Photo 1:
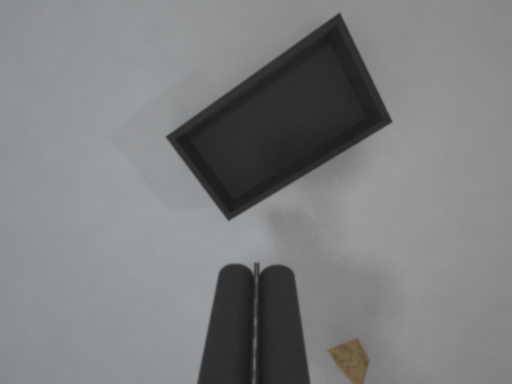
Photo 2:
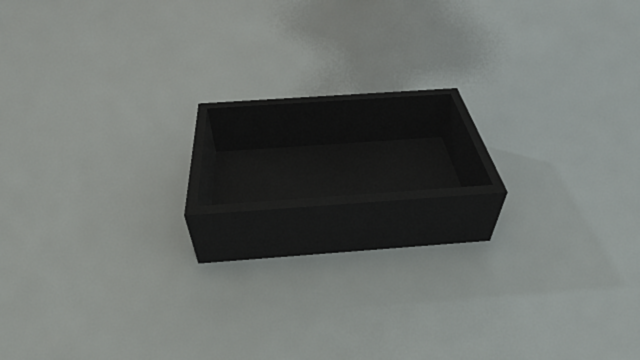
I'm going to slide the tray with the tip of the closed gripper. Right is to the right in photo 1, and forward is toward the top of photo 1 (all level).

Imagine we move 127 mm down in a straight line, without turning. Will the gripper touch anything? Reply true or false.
true
